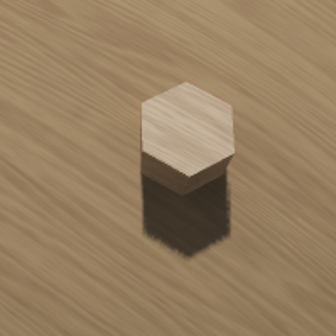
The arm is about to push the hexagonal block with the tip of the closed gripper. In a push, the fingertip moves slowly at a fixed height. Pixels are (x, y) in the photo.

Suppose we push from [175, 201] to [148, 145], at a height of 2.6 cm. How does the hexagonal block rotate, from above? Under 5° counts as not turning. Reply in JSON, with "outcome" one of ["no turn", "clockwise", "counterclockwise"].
{"outcome": "clockwise"}
